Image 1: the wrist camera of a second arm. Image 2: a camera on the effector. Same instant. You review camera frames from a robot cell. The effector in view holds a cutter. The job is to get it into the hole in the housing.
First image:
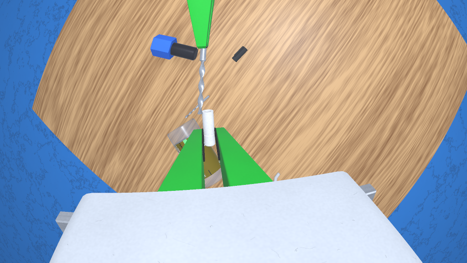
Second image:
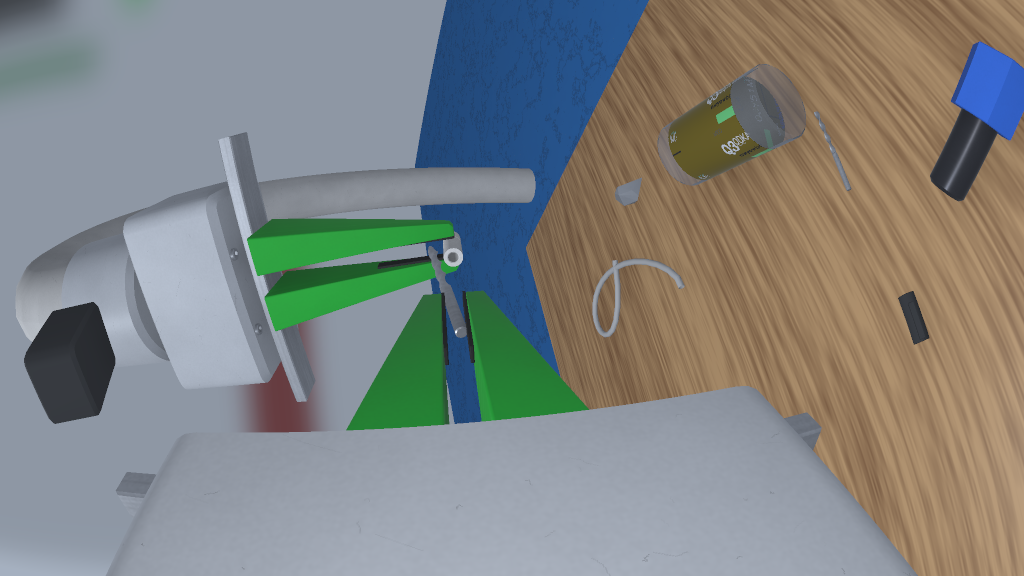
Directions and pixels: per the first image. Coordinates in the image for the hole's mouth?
[207, 111]

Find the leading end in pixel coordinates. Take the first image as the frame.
[200, 114]

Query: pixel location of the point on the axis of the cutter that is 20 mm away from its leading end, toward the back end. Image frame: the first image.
[201, 81]

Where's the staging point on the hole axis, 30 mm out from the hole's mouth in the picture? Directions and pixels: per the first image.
[204, 64]

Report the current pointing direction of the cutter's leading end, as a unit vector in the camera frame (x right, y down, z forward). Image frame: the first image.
[-0.06, 0.97, 0.24]

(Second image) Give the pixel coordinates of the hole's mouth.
[453, 257]

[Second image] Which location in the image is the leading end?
[431, 249]

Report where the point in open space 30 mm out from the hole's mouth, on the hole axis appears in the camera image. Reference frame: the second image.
[456, 287]

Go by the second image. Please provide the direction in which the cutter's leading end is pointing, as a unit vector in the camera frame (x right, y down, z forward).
[-0.28, -0.46, 0.84]

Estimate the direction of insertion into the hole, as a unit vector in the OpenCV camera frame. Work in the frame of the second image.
[-0.15, -0.39, 0.91]

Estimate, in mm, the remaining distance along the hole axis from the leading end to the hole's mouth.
0.7 mm

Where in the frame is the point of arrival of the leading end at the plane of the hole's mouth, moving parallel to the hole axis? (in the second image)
[431, 249]

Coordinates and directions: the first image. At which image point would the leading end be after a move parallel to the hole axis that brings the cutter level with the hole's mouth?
[200, 115]

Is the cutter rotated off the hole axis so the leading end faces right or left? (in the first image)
left

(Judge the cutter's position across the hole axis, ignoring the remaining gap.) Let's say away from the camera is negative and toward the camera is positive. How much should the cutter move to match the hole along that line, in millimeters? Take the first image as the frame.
-7.6 mm

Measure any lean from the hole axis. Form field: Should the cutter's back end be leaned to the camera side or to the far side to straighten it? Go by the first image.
The back end should be leaned 7° to the camera side.

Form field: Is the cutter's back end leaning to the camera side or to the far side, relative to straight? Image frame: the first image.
The back end leans 7° to the far side.

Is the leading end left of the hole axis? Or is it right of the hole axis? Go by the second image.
left
